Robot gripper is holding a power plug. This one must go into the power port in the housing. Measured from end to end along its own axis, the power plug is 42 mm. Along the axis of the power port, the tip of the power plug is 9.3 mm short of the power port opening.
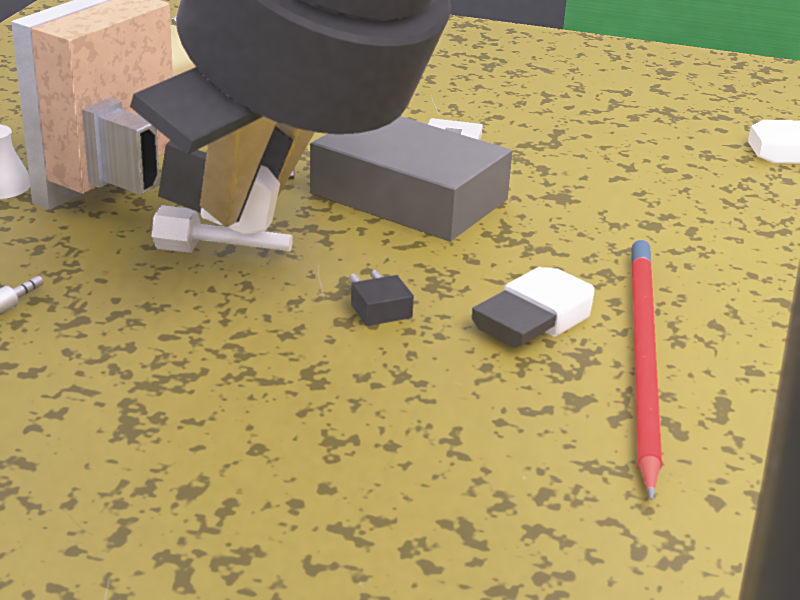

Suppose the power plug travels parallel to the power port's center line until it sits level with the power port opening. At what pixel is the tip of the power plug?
(146, 159)
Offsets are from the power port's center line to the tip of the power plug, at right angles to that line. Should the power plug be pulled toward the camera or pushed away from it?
pushed
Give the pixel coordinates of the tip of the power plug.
(165, 166)
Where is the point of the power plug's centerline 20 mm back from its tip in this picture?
(216, 185)
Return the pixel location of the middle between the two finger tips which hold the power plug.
(238, 203)
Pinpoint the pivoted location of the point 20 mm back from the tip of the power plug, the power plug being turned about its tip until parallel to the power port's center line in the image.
(208, 181)
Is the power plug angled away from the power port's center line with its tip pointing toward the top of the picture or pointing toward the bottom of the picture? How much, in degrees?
Up, 1 degree
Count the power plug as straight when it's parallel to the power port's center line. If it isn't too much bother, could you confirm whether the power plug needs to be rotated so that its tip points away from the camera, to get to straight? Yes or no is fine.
Yes
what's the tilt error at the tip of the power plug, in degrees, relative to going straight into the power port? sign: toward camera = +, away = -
+20°
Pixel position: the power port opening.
(149, 158)
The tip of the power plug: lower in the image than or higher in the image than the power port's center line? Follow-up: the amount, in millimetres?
Lower, 0.7 mm
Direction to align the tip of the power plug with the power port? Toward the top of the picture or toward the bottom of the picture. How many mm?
Up, 0.7 mm
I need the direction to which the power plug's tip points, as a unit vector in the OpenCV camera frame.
[-0.93, -0.36, 0.11]
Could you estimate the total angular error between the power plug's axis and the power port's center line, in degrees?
20 degrees
